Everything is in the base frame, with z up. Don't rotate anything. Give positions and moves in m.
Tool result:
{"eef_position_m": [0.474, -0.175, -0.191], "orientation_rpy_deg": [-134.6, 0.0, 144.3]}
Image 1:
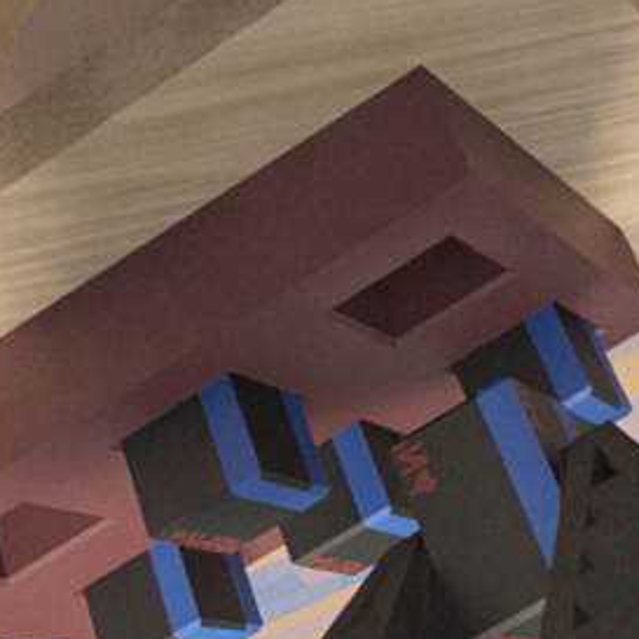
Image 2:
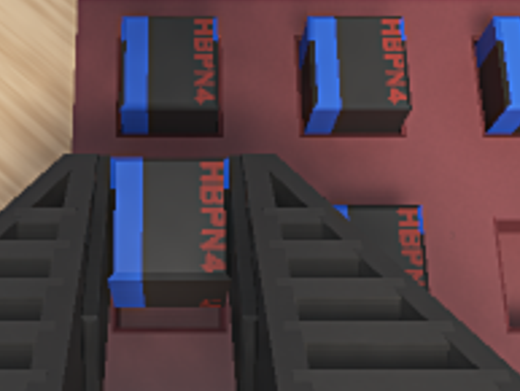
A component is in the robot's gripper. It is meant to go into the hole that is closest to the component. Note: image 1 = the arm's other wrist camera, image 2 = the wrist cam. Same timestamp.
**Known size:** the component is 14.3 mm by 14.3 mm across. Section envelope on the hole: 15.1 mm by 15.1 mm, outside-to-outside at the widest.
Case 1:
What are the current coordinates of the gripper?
[0.474, -0.175, -0.191]
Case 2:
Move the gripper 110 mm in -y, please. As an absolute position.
[0.474, -0.285, -0.191]
